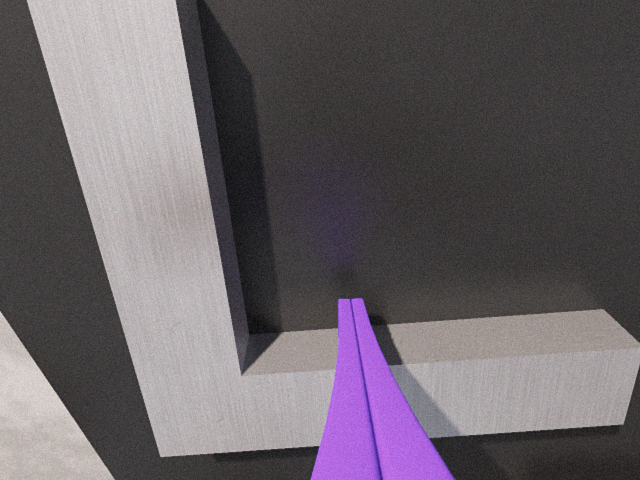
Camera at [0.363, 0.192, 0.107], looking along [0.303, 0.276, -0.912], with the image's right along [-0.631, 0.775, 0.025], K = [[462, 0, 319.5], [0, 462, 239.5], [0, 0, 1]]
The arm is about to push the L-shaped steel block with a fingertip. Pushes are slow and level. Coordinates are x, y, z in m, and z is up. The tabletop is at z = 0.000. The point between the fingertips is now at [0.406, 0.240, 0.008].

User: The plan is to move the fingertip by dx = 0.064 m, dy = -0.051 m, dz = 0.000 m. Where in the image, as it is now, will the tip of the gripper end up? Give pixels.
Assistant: [43, 370]

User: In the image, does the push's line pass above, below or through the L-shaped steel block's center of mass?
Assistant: Through it

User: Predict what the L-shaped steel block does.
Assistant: It slides along with almost no turn.
